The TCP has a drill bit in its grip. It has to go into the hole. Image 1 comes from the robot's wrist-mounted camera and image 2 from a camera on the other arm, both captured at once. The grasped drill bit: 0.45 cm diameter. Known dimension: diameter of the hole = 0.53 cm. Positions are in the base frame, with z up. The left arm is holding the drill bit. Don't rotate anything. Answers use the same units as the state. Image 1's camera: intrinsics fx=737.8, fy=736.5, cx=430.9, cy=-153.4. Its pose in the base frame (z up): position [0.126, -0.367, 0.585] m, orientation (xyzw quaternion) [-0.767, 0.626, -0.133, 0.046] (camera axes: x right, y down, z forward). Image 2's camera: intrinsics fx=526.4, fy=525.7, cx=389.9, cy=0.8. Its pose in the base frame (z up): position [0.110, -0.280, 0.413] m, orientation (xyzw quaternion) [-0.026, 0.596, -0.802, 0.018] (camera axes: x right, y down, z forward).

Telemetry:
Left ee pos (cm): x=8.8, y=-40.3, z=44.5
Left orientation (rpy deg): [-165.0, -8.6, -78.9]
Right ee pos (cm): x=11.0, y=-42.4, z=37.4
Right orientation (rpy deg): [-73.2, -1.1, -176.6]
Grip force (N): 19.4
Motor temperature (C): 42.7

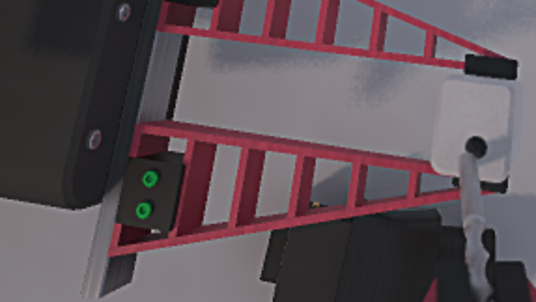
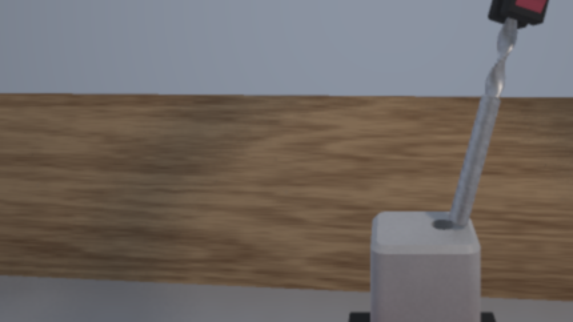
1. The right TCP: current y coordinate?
-42.4 cm
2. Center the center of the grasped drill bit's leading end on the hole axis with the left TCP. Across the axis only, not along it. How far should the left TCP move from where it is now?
x=0.3, y=-0.1, z=0.0
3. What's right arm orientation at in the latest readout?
[-73.2, -1.1, -176.6]
